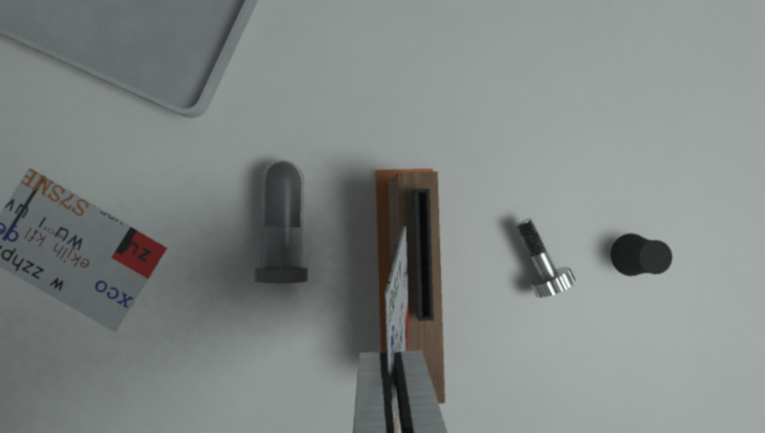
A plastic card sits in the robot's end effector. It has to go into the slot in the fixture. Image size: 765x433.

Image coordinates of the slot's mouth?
[424, 254]
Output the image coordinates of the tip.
[406, 286]
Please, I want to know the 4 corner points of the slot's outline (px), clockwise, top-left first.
[418, 192], [425, 192], [429, 316], [422, 317]
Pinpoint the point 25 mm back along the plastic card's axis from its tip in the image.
[402, 306]
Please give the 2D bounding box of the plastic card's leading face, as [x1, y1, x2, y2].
[403, 229, 408, 340]
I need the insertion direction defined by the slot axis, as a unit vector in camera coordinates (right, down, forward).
[-0.07, 0.02, 1.00]
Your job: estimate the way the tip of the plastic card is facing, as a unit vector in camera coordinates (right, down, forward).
[0.10, -0.20, 0.98]
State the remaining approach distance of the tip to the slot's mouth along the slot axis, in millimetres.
Can't tell exactly from nearly end-on: probably 0 to 19 mm. A look from the side would help.
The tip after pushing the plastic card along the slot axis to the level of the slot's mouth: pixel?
[404, 284]
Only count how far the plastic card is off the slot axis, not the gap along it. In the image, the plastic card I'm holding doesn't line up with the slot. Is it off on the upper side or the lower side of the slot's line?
lower
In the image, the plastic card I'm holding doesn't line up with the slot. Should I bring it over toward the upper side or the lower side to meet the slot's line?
upper
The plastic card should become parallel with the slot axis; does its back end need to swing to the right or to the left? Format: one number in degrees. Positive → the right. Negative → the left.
10
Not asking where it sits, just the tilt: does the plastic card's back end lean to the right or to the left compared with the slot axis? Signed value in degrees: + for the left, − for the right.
10
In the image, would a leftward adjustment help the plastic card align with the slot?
No
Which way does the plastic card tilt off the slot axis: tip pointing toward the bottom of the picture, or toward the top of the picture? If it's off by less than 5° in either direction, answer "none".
Up
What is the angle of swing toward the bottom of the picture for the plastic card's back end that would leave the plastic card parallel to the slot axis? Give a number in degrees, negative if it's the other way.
-12
